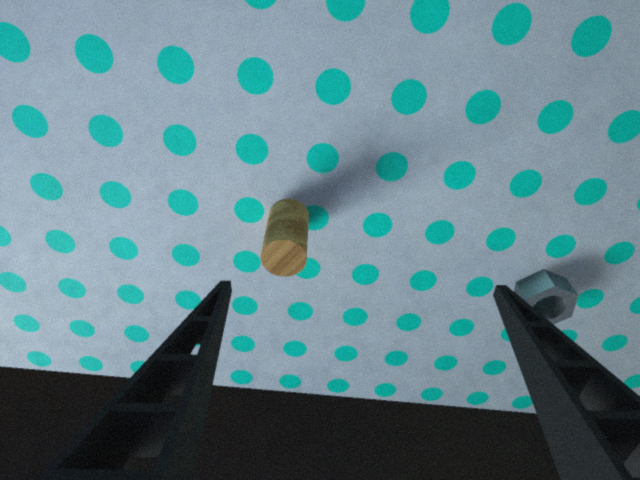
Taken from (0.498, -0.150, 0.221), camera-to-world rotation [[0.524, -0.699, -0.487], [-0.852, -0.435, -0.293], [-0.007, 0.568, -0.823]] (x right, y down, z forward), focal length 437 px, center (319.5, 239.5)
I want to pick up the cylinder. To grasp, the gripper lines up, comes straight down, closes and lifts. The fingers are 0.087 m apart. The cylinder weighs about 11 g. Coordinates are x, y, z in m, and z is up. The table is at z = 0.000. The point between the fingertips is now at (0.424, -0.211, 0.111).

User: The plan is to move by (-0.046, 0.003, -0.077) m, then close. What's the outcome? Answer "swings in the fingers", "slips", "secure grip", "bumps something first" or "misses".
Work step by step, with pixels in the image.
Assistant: Open fingertips: (214, 244) and (380, 247)
Their height above the table: 0.034 m
Way in: clear.
The fingers overlap it by 0.008 m from their tips.
Width at the pads: 0.023 m
Once gripped, the pads press on it head-on.
Weight: about 11 g
Center of mass: (286, 235), 0.003 m horizontally from the middle of where it's gripped
The pads can hold that.
Answer: secure grip

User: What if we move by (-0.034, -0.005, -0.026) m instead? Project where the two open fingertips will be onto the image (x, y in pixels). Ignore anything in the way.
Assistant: (218, 302) and (425, 305)
